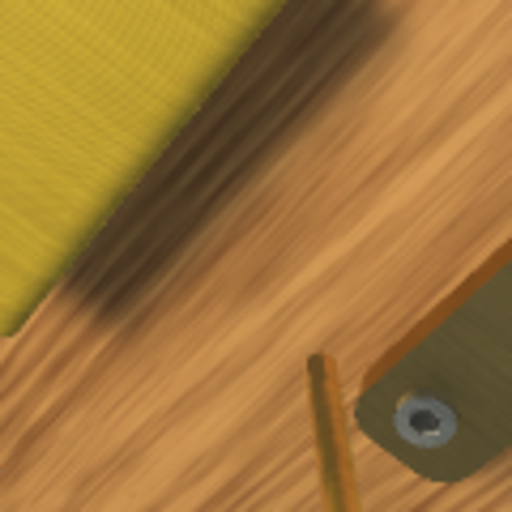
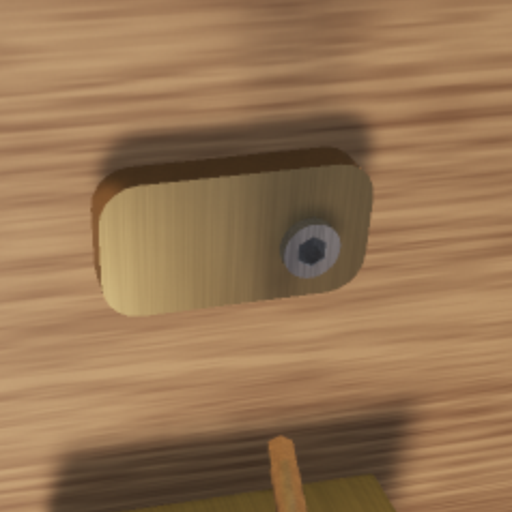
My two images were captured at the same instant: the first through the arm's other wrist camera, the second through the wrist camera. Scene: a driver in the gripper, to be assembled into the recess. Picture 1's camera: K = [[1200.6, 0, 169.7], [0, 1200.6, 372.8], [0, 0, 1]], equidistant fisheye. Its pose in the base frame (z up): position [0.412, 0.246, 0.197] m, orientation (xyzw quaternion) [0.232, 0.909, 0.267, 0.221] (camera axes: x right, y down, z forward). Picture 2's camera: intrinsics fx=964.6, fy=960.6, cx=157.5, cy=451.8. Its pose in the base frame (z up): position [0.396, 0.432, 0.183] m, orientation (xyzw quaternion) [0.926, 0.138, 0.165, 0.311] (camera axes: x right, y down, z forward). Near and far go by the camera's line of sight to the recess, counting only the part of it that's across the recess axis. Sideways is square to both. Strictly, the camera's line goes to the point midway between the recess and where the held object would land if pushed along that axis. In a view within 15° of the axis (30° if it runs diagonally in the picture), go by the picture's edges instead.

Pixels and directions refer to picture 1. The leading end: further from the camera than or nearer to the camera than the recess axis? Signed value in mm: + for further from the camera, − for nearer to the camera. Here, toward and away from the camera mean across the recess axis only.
-26

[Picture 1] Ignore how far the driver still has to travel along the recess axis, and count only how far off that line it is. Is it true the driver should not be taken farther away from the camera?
No

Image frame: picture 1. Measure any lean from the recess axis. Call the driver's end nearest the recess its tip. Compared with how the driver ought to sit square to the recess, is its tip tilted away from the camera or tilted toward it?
Away from the camera

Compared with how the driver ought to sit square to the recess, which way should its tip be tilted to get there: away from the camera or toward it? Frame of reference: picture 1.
Toward it
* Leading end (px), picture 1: (319, 364)
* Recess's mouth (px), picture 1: (425, 422)
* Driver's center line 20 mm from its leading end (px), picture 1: (330, 431)
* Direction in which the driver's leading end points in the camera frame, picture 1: [0.02, -0.52, 0.86]
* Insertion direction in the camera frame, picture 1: [0.28, -0.59, 0.76]
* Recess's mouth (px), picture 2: (312, 251)
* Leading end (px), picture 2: (280, 446)
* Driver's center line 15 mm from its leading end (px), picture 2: (286, 485)
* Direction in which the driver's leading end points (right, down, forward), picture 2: [0.02, -0.52, 0.86]
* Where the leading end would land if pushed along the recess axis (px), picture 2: (247, 381)
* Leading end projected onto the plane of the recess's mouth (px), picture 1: (343, 289)
